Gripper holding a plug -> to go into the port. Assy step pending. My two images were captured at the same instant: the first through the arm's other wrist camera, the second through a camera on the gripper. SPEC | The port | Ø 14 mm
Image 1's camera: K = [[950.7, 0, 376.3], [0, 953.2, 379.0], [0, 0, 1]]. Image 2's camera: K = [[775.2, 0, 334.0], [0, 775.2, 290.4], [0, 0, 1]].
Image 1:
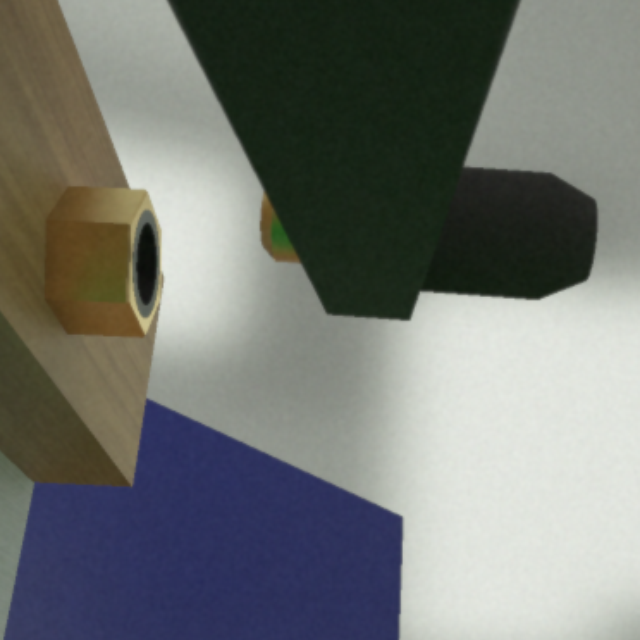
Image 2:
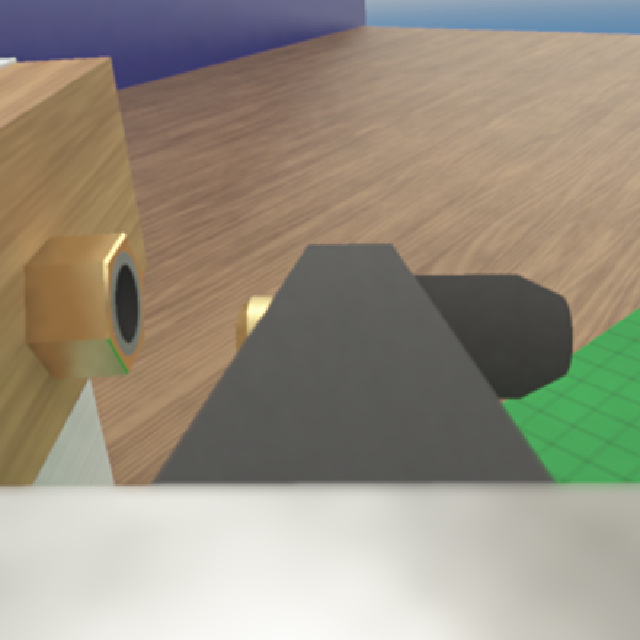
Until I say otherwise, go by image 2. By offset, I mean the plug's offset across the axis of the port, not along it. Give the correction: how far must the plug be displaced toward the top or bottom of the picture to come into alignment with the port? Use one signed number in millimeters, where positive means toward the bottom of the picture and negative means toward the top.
-6.7 mm

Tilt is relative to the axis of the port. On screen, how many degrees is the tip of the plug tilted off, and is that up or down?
2.3°, up

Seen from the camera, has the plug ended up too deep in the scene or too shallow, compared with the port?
Too shallow

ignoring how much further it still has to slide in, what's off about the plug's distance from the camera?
it's too close

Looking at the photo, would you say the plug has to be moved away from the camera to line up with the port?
Yes
